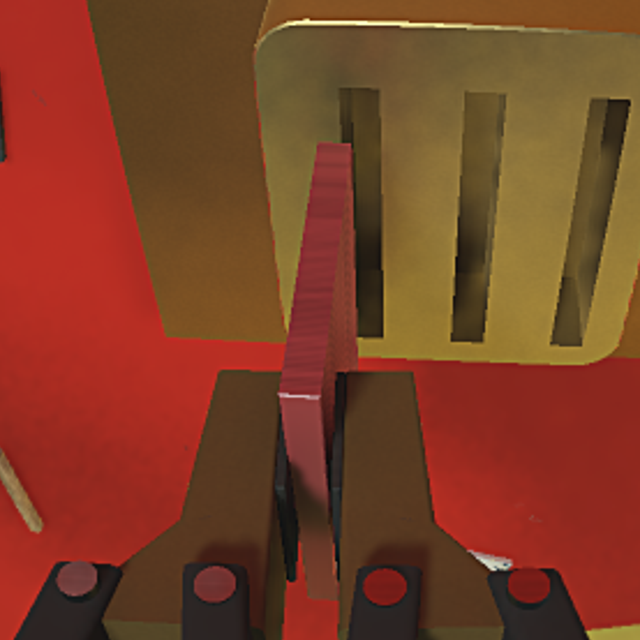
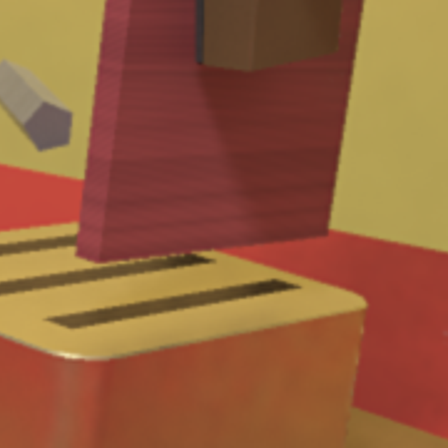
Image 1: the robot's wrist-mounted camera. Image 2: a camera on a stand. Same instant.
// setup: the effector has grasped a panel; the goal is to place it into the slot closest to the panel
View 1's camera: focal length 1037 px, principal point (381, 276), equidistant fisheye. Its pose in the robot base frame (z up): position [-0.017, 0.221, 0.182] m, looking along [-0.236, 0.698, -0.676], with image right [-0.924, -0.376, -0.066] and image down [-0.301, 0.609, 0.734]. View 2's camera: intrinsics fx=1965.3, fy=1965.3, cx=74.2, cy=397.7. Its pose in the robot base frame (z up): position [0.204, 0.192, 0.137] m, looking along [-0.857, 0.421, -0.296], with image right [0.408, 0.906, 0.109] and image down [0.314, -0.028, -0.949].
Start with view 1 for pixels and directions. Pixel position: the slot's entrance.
(363, 227)
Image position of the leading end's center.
(340, 275)
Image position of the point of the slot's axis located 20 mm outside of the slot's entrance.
(353, 323)
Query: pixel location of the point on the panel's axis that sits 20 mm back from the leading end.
(328, 379)
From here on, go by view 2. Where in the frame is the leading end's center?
(208, 246)
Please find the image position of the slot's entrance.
(181, 302)
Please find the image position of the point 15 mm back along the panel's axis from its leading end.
(222, 148)
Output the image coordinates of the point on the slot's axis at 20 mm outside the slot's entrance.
(197, 173)
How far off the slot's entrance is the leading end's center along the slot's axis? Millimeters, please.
9.3 mm
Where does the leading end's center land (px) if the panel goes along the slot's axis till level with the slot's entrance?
(201, 306)
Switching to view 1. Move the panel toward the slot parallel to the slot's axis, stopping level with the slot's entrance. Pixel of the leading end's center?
(346, 232)
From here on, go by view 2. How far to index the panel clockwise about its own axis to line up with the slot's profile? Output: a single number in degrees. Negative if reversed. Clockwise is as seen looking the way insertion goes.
-1
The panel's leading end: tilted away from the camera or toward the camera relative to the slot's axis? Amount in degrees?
Toward, 1°
